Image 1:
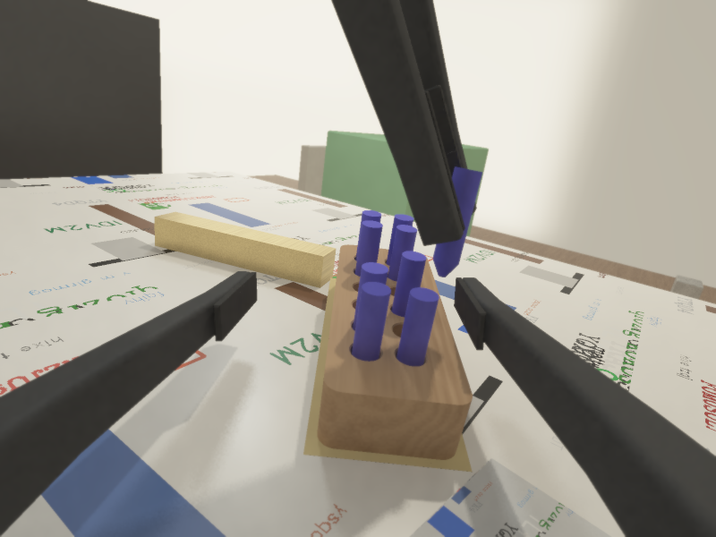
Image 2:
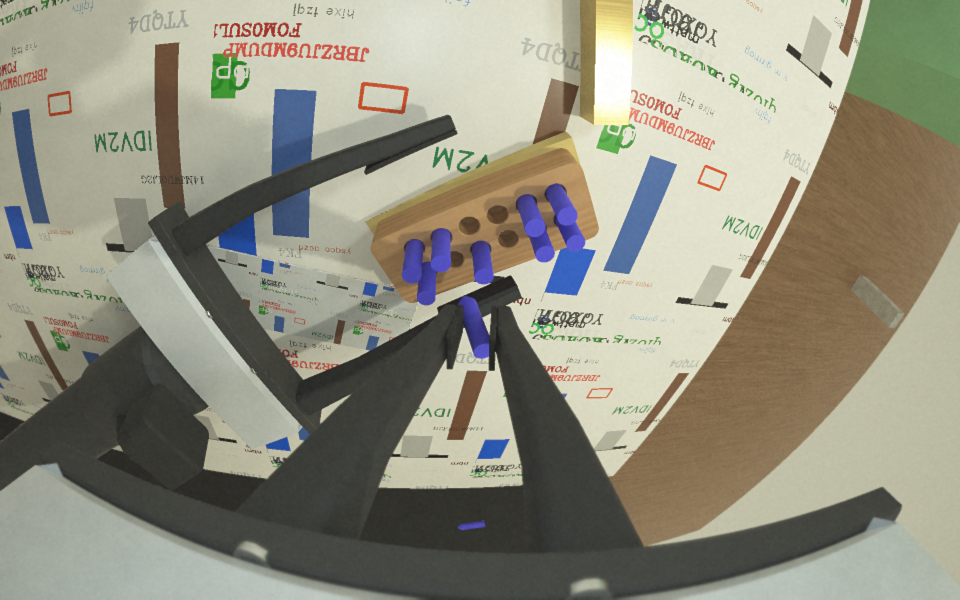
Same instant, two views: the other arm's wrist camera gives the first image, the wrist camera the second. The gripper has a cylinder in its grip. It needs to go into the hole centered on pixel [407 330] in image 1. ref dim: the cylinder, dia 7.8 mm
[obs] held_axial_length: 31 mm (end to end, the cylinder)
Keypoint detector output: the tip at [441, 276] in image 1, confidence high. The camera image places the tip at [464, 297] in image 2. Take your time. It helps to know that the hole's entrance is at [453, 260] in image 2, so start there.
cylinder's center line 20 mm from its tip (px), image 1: [458, 209]
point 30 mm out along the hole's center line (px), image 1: [425, 240]
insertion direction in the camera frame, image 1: [-0.13, 0.90, 0.42]
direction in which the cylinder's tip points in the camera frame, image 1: [-0.19, 0.95, 0.25]
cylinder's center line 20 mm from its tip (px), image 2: [476, 330]
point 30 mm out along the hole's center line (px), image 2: [455, 304]
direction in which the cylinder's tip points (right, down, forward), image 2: [-0.25, -0.61, 0.75]
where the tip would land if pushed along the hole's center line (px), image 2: [463, 270]
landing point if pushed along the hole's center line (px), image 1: [429, 331]
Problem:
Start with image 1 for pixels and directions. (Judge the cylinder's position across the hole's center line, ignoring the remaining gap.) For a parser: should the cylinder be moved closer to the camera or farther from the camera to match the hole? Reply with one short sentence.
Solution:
It should be moved closer to the camera.
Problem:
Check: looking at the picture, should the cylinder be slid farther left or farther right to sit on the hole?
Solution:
Farther left
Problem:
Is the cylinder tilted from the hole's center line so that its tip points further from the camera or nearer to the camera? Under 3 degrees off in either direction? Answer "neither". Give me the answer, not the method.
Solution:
nearer
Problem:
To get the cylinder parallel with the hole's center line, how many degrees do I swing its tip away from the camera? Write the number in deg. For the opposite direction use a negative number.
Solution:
11
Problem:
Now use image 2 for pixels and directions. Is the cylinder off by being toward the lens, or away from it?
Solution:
Away from the lens, 6.1 mm.
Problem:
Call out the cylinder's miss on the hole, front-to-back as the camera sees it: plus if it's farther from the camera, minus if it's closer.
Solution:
+6.1 mm
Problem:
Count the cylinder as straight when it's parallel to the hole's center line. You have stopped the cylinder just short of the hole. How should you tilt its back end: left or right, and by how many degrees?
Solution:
Left, 11°
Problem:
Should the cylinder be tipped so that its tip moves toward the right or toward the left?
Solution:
Its tip should move toward the right.
